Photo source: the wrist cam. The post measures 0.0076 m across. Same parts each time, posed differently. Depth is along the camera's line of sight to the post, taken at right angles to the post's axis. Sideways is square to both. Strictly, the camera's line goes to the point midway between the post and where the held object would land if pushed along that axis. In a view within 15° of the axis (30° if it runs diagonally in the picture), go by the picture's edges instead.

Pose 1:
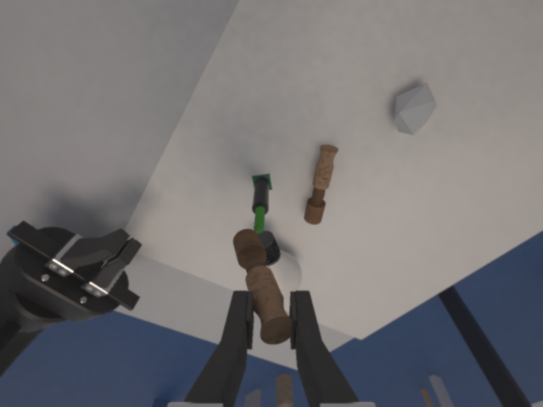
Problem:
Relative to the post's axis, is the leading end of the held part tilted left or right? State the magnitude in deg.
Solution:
Left, 14.0 degrees
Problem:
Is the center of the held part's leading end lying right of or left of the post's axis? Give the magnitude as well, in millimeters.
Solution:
Left, 8 mm
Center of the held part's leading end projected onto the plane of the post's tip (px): (247, 231)

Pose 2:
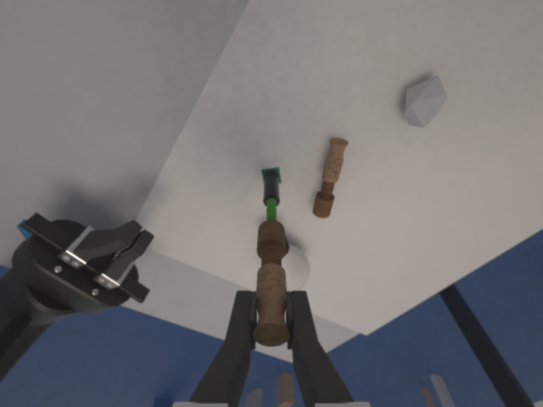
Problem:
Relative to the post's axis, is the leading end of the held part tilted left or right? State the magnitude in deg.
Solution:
0.0 degrees
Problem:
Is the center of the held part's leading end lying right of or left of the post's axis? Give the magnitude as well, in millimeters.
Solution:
0 mm
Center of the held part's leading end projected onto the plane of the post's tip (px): (271, 220)

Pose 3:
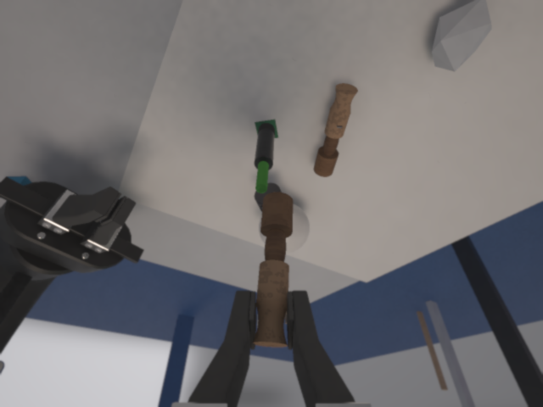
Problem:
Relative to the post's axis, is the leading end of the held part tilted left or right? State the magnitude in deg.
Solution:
Right, 1.1 degrees
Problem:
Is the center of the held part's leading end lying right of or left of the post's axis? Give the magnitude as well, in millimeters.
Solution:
Right, 11 mm
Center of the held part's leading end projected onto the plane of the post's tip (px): (278, 191)

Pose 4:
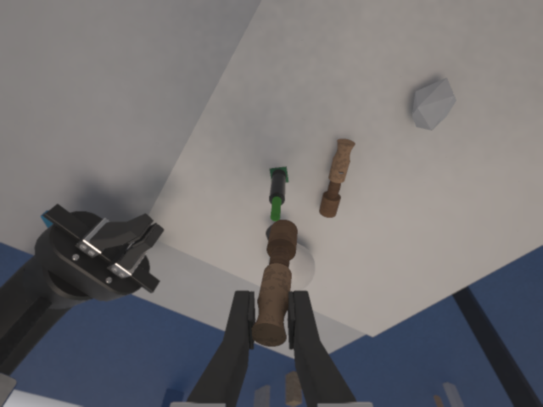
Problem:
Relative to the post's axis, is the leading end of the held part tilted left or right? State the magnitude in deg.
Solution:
Right, 3.8 degrees
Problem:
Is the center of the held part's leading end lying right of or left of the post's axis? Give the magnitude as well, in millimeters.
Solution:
Right, 7 mm
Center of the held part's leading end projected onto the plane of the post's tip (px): (284, 215)

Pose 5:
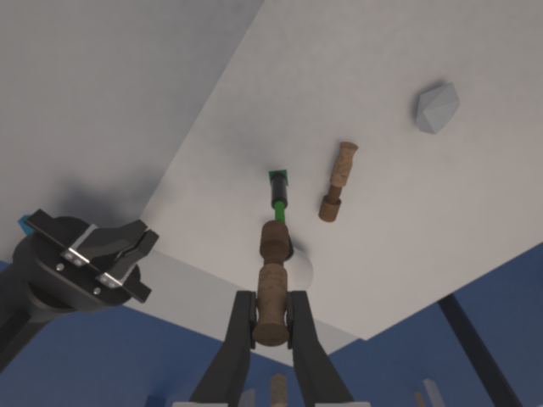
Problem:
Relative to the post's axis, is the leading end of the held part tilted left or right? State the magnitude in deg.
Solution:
Right, 1.5 degrees
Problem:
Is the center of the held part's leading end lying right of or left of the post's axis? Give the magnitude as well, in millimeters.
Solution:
Left, 4 mm
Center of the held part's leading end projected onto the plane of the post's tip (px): (274, 223)

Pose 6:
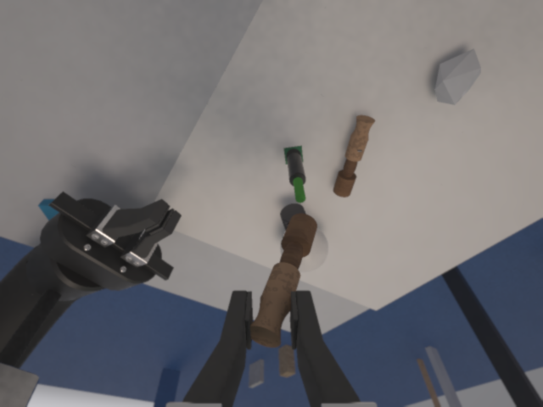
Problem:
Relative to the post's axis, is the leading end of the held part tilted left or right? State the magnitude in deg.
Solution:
Right, 18.5 degrees
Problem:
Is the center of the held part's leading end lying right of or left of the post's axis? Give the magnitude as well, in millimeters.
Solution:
Left, 1 mm
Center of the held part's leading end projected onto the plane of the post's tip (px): (300, 203)

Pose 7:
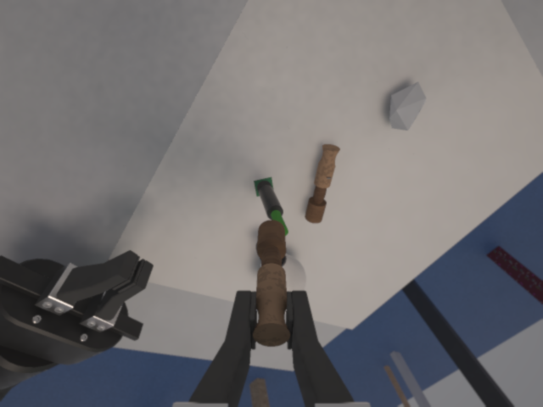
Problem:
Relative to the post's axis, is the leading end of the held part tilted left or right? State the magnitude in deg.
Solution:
Right, 11.2 degrees
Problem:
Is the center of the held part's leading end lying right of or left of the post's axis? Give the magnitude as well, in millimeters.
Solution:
Left, 7 mm
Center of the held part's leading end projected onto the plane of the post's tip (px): (270, 228)

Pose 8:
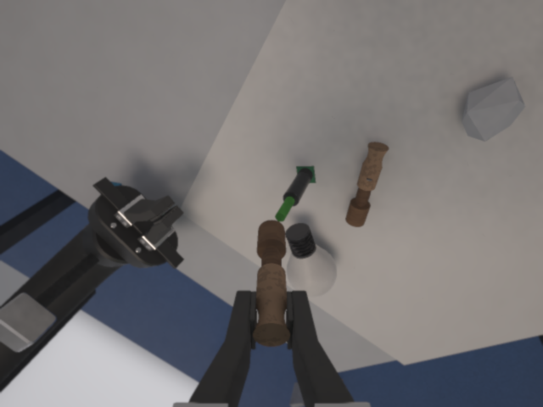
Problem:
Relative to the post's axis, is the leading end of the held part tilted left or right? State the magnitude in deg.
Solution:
Left, 17.2 degrees
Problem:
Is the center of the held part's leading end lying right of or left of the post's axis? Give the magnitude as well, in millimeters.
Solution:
0 mm
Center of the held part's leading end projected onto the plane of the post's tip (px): (277, 220)
